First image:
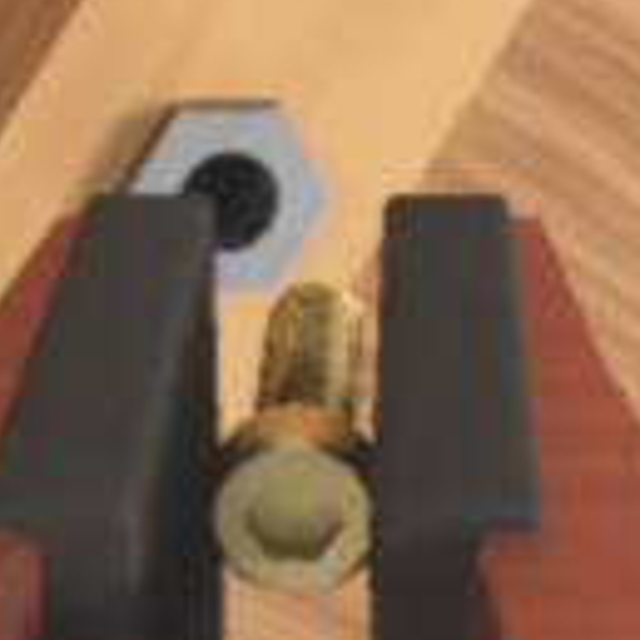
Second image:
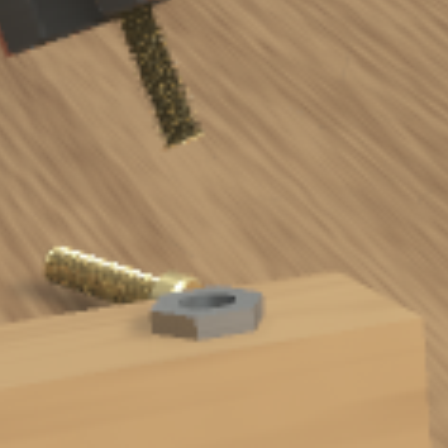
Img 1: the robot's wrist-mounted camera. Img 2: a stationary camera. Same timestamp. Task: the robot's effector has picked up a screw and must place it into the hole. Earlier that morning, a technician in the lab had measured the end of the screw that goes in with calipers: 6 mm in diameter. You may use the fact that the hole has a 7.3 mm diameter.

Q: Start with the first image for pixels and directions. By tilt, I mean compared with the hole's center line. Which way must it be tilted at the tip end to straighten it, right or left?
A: left
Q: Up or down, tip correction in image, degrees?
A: Down 2.5°
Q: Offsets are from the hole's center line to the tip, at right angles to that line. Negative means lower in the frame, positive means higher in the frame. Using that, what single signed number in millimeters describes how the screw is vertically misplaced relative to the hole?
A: -2 mm
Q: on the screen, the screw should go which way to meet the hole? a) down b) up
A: b
